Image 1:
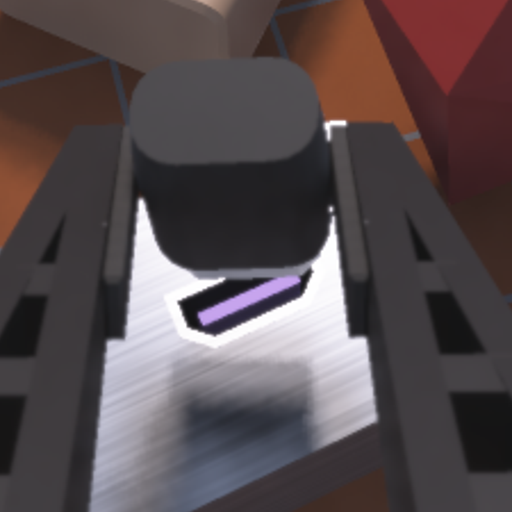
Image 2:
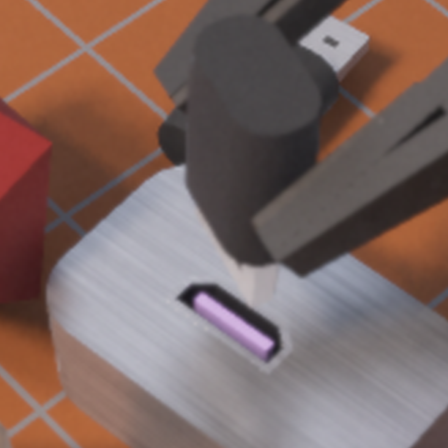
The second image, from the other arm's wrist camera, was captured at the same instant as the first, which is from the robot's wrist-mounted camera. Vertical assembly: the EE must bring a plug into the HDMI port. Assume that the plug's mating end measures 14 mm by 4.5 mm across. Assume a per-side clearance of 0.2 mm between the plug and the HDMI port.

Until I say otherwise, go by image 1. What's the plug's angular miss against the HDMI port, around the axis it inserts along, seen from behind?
23 degrees clockwise
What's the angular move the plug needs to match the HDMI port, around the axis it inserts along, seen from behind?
23 degrees counterclockwise
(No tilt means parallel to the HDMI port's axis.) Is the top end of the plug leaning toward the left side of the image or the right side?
Left side
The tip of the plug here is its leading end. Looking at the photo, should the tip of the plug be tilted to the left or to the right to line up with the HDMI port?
To the left.
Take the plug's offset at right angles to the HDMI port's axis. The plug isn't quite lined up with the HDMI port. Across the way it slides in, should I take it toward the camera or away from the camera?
away
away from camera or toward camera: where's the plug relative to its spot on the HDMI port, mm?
toward camera, 1 mm
